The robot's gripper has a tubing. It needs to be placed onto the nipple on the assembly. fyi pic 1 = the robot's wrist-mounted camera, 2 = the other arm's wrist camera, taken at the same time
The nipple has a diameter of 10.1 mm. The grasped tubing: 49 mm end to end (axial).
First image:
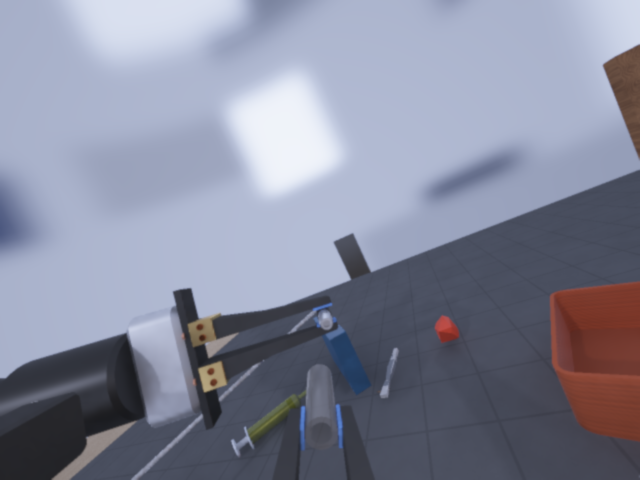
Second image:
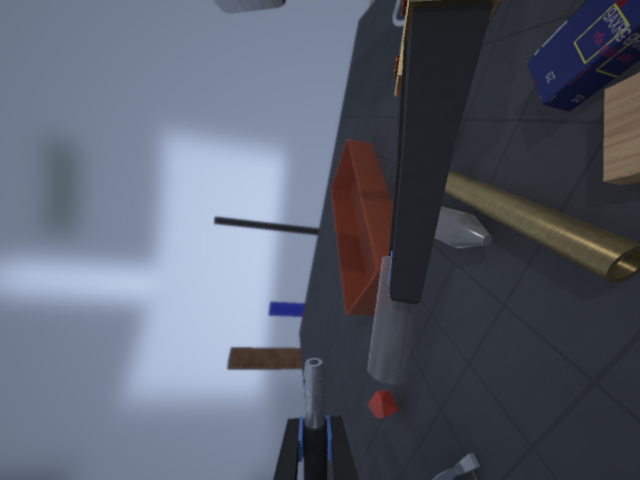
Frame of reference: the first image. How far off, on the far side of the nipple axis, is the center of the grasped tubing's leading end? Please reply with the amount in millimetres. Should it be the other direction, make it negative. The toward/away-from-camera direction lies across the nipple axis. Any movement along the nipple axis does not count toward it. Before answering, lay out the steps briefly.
The first image: leading end at x=319, y=375, nipple at x=326, y=323
The second image: leading end at x=386, y=373, nipple at x=314, y=362
Let g be the gap along the axis, d the offset away from the first image's camera, and s the offset to the right in the first image
s ≈ -9.7 mm
In the first image it looks 30.3 mm out along the axis: 0.21 g + 0.97 d + 0.12 s = 30.3
In the second image it looks -5.3 mm out along the axis: 0.89 g - 0.06 d + 0.45 s = -5.3
Solving: g = 1.1 mm, d = 32.2 mm
=> 32.2
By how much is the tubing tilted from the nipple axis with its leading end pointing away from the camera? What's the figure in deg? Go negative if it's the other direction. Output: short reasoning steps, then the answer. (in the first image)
If it were straight, the tubing would be seen about 22° from end-on
It's seen about 29° from end-on
Its rear end leans 29 - 22 = 7° away from the camera, so its leading end points towards the camera
=> -7
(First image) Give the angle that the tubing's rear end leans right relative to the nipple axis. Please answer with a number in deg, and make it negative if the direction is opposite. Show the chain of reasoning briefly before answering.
Leading end at x=319, y=375
30 mm back along its center line: x=320, y=406
If it were straight, that would be at x=321, y=398
The difference has a component of 1.7 px left
At about 1.85 px/mm, that's 1.7 / 1.85 = 0.9 mm
Its rear end leans asin(0.9 / 30) = 2° that way, so its leading end points right
=> -2
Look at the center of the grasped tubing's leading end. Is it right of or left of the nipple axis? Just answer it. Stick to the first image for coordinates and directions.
left
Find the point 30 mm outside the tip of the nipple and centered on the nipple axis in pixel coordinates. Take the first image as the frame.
x=329, y=335
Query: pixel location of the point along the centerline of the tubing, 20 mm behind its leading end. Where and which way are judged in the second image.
x=392, y=328
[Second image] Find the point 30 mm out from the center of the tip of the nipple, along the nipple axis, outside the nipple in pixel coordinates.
x=313, y=299
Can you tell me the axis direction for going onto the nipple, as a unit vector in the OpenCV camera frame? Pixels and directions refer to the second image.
[0.01, 1.00, 0.05]
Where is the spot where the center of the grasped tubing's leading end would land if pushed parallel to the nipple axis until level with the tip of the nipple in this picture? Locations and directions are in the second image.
x=386, y=376
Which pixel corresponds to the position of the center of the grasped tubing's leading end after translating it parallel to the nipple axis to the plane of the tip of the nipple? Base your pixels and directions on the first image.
x=319, y=375
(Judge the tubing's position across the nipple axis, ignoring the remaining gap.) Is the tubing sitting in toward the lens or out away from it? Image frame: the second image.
in
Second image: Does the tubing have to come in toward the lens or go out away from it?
out
